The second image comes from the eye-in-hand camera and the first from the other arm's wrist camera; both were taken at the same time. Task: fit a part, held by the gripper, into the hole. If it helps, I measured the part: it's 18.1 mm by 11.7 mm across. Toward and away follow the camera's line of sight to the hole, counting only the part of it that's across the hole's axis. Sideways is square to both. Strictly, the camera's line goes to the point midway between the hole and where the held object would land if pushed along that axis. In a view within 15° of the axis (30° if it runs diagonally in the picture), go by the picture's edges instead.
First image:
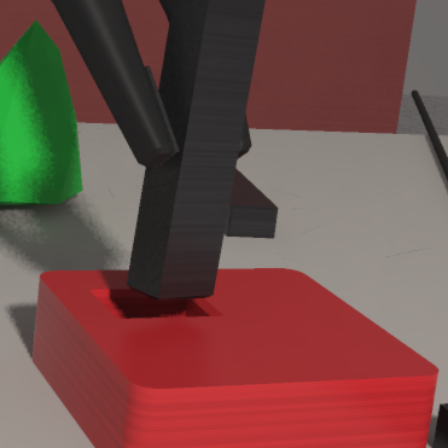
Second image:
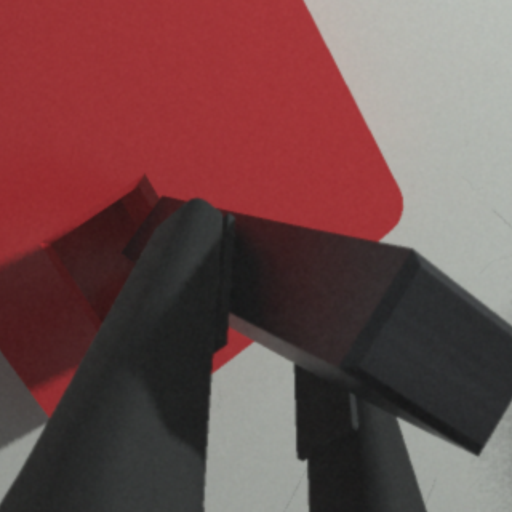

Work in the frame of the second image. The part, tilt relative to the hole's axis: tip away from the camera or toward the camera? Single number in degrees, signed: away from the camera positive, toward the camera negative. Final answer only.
5

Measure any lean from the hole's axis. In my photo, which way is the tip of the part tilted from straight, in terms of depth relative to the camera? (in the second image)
Away from the camera

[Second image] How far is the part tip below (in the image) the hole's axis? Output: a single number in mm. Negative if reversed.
-6.8

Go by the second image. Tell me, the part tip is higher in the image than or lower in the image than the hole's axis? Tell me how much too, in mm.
6.8 mm higher

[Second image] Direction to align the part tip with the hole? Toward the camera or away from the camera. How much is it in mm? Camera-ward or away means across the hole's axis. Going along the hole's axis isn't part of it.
3.8 mm toward

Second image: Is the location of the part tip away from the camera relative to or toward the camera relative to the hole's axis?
Away

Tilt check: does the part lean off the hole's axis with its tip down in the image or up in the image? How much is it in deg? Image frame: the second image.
0 degrees

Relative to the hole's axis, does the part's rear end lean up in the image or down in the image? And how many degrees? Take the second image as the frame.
0 degrees

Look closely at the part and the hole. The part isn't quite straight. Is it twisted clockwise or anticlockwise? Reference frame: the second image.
anticlockwise

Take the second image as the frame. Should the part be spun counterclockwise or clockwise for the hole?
Clockwise
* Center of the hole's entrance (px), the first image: x=156, y=302
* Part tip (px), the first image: x=169, y=293
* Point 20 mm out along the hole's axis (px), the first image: x=164, y=224
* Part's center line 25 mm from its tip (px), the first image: x=186, y=192
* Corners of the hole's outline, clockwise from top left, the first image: x=97, y=291, x=188, y=289, x=215, y=313, x=121, y=316
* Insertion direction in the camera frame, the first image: [-0.12, 0.96, 0.25]
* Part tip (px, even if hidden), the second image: x=182, y=254
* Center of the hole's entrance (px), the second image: x=135, y=275
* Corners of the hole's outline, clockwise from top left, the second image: x=53, y=246, x=141, y=186, x=211, y=301, x=129, y=361
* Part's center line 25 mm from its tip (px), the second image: x=236, y=277
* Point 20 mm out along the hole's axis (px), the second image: x=178, y=301
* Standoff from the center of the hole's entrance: 5.0 mm
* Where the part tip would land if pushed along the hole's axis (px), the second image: x=171, y=250
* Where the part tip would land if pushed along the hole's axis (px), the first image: x=167, y=313
